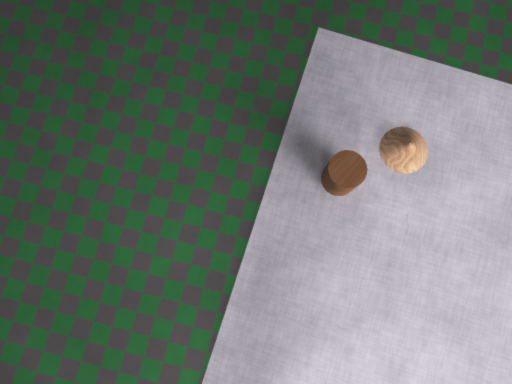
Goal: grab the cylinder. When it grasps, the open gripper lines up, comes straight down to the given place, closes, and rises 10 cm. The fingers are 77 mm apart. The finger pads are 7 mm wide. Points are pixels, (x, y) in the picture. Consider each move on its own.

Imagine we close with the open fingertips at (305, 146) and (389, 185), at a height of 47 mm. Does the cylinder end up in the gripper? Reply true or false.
false

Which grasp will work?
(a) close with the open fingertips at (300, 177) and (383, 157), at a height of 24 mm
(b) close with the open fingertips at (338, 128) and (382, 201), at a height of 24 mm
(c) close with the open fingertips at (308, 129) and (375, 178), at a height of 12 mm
(a)

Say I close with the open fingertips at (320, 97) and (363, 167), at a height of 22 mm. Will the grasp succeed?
No.

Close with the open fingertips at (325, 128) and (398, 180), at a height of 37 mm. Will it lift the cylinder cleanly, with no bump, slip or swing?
No

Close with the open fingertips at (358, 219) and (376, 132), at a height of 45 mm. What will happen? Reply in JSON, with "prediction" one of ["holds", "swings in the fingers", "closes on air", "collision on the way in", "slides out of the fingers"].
{"prediction": "closes on air"}

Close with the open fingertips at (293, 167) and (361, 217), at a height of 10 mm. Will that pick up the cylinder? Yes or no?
No
